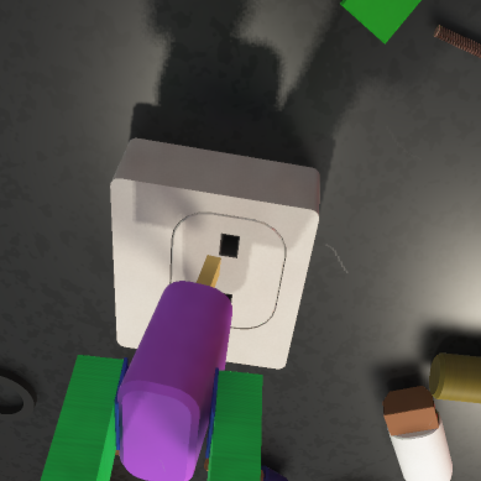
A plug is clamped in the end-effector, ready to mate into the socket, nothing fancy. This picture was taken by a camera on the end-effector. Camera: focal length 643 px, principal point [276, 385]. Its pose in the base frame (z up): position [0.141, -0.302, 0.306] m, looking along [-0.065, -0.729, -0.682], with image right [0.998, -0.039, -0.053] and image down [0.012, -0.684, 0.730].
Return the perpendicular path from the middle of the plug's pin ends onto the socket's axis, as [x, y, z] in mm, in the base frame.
[3.7, 0.3, 0.0]
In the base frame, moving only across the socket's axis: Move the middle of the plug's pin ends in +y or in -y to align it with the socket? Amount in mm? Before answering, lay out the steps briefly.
Move right ≈ 3.5 mm, along [0.97, -0.25, 0.00]
Move away from the camera ≈ -1.2 mm, along [-0.25, -0.97, 0.00]
y: 3.5 × -0.25 + -1.2 × -0.97 = 0.3 mm
Final answer: +y, 0.3 mm
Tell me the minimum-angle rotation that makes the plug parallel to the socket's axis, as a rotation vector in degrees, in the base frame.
[1, 6, 0]
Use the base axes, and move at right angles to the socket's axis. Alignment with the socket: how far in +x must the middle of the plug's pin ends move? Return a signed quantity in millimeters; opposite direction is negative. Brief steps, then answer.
Move right ≈ 3.5 mm, along [0.97, -0.25, 0.00]
Move away from the camera ≈ -1.2 mm, along [-0.25, -0.97, 0.00]
x: 3.5 × 0.97 + -1.2 × -0.25 = 3.7 mm
Final answer: 3.7
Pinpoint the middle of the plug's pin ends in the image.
[210, 293]
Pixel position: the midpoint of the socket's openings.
[225, 275]
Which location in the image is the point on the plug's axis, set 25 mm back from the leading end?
[189, 349]
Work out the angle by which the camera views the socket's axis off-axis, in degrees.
38 degrees
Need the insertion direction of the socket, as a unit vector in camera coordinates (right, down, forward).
[0.05, -0.73, 0.68]
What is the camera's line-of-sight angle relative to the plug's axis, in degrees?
41 degrees
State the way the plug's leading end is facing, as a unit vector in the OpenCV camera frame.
[0.16, -0.71, 0.69]
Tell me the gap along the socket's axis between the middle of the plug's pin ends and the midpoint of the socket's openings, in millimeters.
8.5 mm
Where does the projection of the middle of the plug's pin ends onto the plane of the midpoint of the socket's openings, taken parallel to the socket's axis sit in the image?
[214, 276]
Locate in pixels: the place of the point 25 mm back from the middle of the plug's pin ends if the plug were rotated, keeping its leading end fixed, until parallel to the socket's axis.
[199, 351]
